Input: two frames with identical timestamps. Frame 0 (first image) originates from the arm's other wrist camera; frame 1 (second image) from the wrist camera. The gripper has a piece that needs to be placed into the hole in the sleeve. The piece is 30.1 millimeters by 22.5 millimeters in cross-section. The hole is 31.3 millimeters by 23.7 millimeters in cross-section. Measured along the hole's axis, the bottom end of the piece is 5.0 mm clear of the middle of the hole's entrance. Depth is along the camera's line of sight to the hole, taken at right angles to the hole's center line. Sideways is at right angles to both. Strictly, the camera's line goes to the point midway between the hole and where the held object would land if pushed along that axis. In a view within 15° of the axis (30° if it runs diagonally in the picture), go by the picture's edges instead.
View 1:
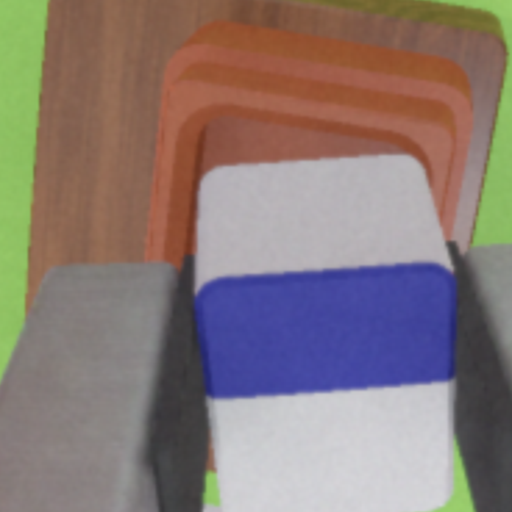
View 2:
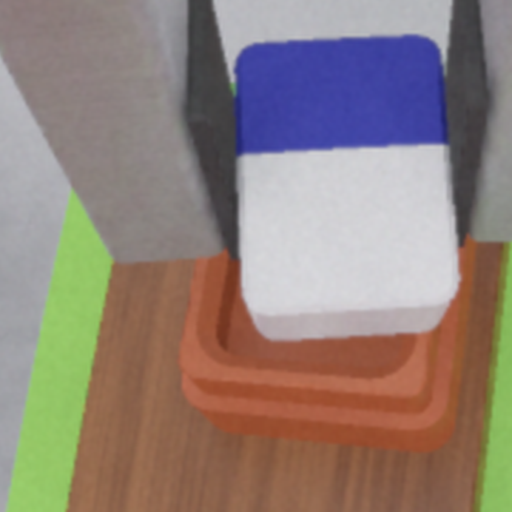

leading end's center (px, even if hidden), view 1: [317, 282]
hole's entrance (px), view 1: [287, 269]
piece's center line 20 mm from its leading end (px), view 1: [332, 403]
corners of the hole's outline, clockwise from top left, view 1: [197, 116], [419, 153], [372, 408], [168, 372]
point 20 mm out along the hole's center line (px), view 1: [262, 351]
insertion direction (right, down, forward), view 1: [0.06, -0.25, 0.97]
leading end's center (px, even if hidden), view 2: [343, 214]
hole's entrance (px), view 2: [319, 237]
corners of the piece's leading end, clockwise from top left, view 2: [251, 107], [421, 98], [437, 326], [261, 336]
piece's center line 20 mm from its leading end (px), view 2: [344, 170]
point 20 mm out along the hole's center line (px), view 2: [288, 170]
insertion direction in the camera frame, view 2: [0.09, 0.24, 0.97]
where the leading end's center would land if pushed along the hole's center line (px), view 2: [349, 230]
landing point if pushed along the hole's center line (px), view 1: [322, 264]
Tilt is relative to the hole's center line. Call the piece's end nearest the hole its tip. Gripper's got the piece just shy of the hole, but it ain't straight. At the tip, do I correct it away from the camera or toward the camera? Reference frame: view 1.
Away
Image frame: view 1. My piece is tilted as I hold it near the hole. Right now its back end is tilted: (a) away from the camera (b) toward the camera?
a
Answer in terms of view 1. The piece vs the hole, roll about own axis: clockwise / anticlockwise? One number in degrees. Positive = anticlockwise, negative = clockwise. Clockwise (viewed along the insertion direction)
10.7
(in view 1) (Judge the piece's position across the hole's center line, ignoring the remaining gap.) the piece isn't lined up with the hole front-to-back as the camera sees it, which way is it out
forward, toward the camera
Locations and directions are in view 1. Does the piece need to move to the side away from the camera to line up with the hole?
Yes
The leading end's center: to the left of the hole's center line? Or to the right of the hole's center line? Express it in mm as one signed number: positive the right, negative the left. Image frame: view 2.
4
